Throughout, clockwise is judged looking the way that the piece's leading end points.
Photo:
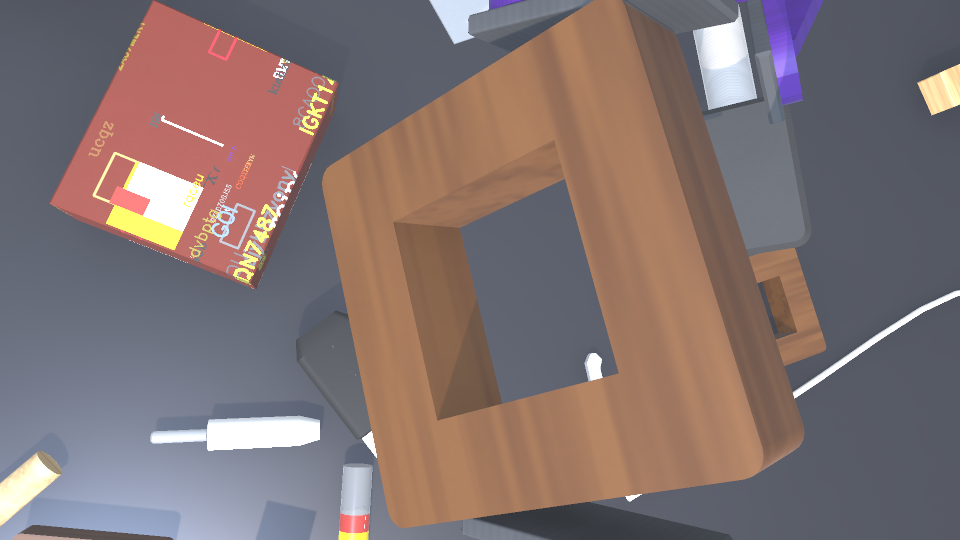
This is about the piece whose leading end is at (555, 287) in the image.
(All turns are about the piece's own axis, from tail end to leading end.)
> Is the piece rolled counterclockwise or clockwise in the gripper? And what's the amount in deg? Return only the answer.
counterclockwise, 18°

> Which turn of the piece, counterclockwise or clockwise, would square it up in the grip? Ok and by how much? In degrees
clockwise, 18°
